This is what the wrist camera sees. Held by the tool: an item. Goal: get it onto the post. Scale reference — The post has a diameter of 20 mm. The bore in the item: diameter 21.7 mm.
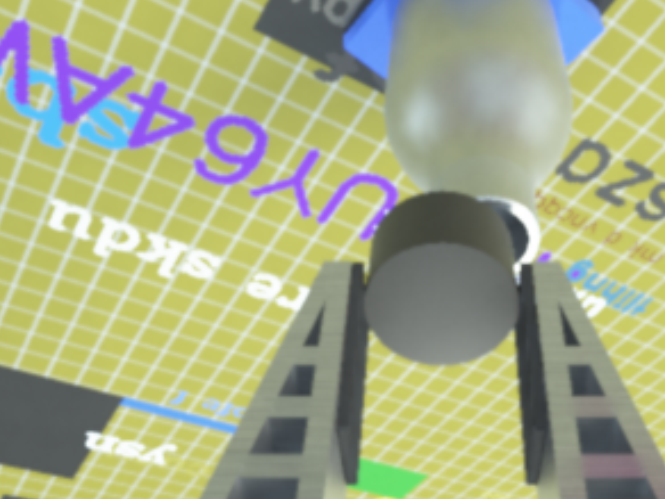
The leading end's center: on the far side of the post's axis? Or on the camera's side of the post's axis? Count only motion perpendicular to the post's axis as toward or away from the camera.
camera's side

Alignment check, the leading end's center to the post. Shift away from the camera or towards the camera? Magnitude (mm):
2.1 mm away

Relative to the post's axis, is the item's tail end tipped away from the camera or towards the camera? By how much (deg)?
6° towards

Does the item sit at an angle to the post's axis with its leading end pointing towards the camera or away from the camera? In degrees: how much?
6° away

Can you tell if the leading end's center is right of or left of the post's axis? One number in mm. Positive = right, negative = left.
-8.0

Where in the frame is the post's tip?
(485,242)

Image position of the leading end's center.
(441,251)

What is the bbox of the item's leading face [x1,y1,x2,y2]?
[370, 190, 511, 307]

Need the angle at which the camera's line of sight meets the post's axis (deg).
40

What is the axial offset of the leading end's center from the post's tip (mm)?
4.9

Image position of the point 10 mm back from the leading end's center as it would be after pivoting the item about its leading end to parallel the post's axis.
(441,290)

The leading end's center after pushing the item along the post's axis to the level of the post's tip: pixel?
(441,234)

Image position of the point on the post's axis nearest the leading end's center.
(486,259)
